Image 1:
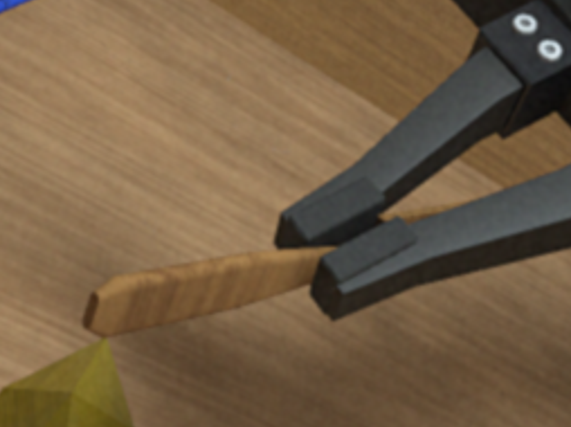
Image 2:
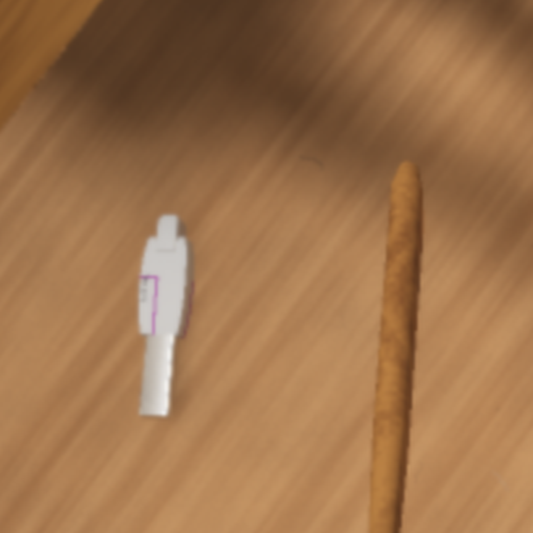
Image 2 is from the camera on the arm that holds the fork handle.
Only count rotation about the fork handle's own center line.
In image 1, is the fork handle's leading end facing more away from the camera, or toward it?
Toward
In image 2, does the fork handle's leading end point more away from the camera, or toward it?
Away
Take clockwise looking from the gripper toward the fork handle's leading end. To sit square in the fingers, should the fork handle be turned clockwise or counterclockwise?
Counterclockwise
